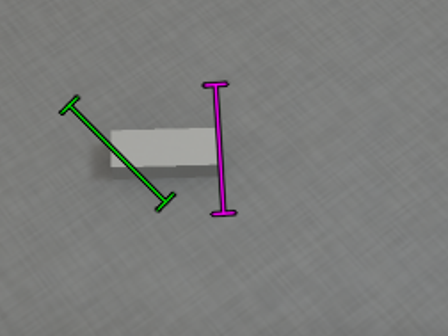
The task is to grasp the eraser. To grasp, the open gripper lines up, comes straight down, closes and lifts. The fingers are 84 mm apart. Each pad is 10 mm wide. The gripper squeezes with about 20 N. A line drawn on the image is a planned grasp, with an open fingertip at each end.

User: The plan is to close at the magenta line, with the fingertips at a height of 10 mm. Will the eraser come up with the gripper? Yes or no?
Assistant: Yes
